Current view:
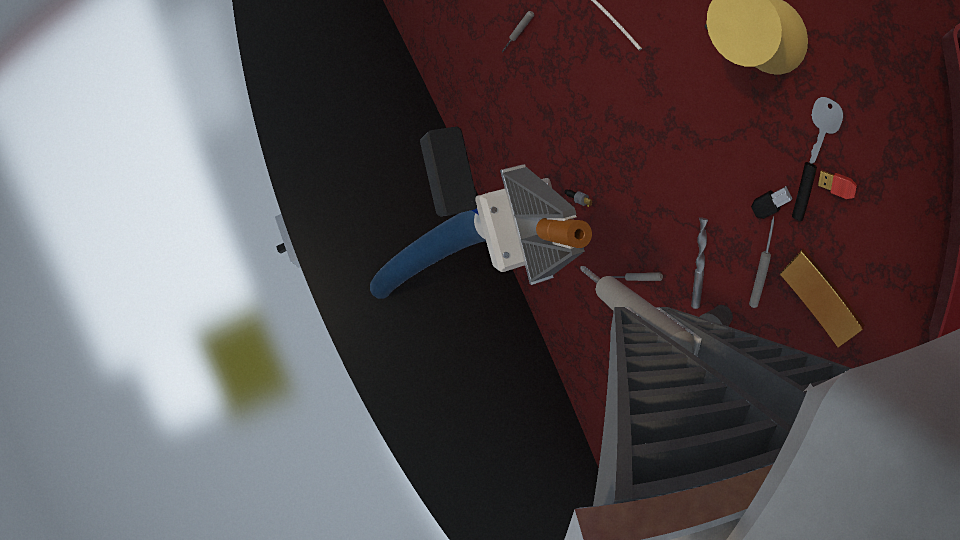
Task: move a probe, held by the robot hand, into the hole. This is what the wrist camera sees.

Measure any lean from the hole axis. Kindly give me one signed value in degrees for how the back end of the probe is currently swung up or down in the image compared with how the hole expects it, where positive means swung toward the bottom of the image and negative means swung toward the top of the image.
+6°
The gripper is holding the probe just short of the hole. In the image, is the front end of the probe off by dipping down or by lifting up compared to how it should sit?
up
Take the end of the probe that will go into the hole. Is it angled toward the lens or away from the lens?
Away from the lens
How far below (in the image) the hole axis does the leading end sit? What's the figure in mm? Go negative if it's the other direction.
+15.2
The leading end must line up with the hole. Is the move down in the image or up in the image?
up
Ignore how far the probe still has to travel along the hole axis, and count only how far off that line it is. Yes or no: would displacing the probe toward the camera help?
Yes
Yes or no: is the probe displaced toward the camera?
No
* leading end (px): [580, 266]
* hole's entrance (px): [579, 234]
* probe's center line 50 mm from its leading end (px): [619, 297]
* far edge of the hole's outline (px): [584, 235]
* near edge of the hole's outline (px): [575, 233]
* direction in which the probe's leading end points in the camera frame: [-0.02, -0.23, 0.97]
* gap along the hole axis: 2.4 mm
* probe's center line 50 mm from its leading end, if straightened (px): [638, 287]
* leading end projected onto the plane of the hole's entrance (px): [578, 265]
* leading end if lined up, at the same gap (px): [581, 234]
